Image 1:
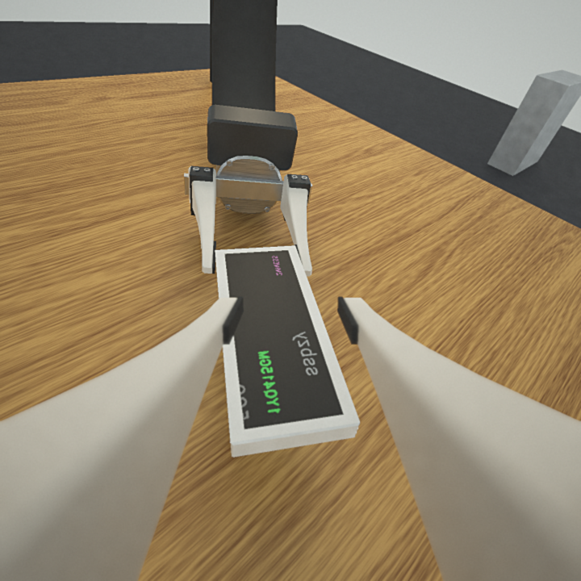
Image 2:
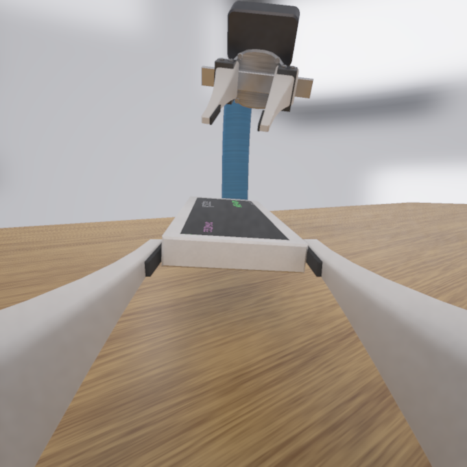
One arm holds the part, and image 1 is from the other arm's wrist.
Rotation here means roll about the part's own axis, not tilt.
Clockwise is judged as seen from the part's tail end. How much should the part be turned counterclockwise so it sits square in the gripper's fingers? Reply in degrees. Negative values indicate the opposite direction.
4.3
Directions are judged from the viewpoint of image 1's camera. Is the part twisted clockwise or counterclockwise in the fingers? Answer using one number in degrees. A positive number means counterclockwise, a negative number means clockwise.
4.3
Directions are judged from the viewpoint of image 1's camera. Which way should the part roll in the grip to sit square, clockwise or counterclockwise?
Clockwise
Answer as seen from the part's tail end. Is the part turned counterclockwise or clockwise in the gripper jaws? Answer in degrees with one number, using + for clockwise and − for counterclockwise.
4.3
